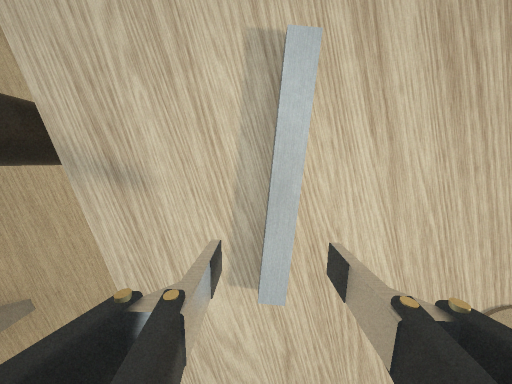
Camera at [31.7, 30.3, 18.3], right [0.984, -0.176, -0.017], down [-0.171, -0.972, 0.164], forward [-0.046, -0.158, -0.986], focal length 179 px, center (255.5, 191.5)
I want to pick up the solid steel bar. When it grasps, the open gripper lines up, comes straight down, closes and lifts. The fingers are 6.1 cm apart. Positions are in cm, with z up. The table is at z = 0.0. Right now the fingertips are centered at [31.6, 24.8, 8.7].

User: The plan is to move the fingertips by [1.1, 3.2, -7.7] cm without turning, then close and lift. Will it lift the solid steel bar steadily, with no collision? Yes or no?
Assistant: Yes

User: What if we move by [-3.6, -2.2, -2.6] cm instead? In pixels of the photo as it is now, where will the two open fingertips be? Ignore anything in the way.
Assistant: [188, 271] and [269, 273]

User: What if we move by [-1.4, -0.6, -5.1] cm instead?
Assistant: [219, 234] and [289, 236]

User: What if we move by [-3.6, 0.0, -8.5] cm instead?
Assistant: [205, 219] and [262, 220]

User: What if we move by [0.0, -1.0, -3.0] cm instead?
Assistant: [232, 248] and [314, 250]

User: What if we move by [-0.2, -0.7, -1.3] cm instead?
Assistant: [225, 255] and [318, 258]

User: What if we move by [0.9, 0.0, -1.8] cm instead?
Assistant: [240, 239] and [330, 241]
